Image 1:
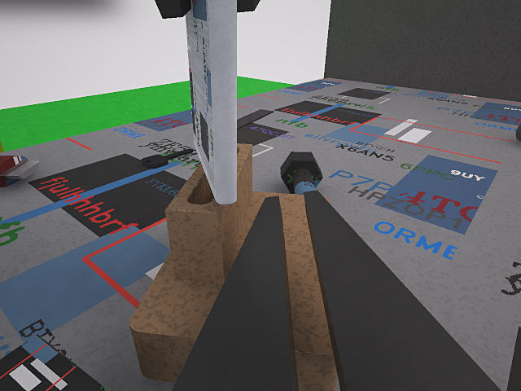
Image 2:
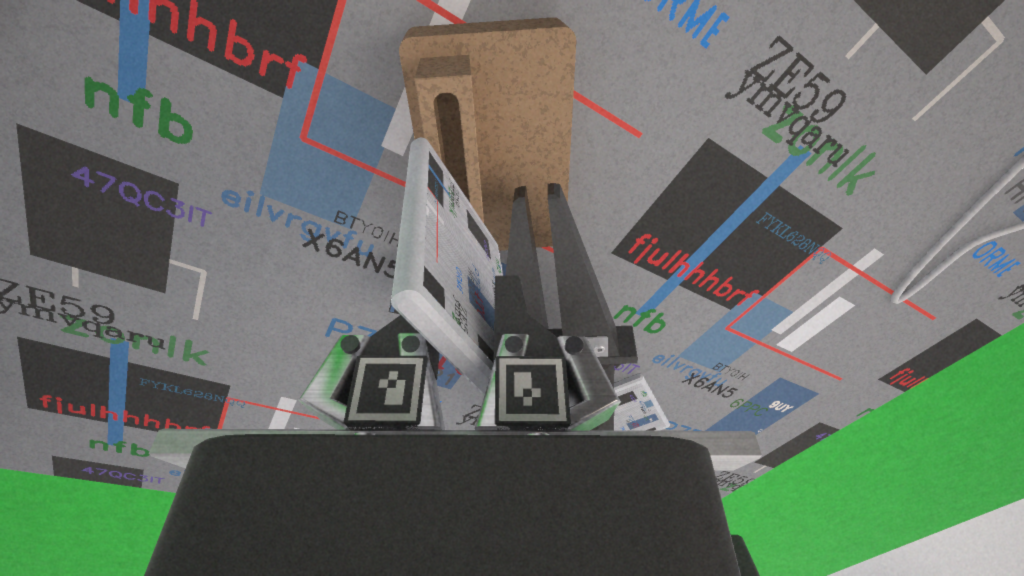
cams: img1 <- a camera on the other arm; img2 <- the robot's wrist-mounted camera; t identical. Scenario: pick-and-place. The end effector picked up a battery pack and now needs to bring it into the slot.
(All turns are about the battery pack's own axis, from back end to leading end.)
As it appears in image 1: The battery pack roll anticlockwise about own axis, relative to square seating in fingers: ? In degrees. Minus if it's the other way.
28

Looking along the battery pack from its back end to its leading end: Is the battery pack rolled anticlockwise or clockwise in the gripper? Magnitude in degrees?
anticlockwise, 28 degrees

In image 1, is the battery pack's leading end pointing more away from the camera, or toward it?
away
